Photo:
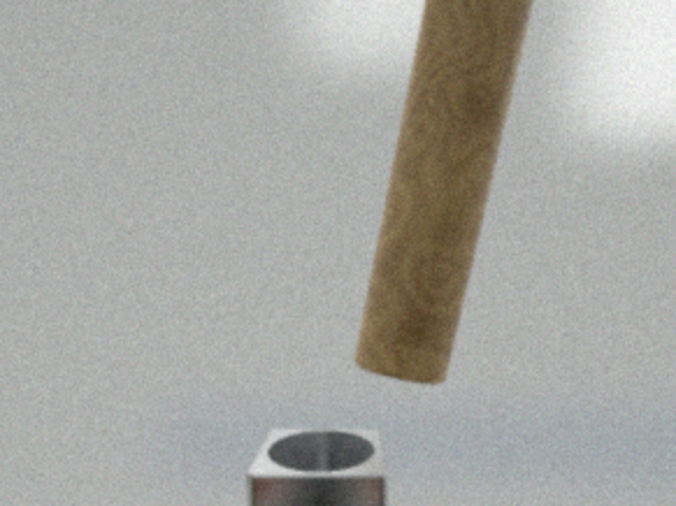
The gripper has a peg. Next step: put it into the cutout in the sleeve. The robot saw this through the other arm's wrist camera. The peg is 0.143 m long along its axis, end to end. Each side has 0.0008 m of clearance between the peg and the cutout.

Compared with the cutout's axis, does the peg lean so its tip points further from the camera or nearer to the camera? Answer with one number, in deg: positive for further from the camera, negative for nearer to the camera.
-2
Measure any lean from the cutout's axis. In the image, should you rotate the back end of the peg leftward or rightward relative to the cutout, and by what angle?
Leftward, 11°
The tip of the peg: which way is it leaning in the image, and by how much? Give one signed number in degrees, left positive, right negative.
11°
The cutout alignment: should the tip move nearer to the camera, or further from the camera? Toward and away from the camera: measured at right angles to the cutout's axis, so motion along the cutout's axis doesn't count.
nearer
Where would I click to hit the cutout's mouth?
(321, 448)
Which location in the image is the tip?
(398, 374)
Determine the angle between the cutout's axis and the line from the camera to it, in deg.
79°
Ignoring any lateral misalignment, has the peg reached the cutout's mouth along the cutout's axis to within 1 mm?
no
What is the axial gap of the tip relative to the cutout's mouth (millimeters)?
13 mm
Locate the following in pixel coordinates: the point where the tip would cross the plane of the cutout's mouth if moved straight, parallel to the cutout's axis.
(396, 435)
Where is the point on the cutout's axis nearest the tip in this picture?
(321, 382)
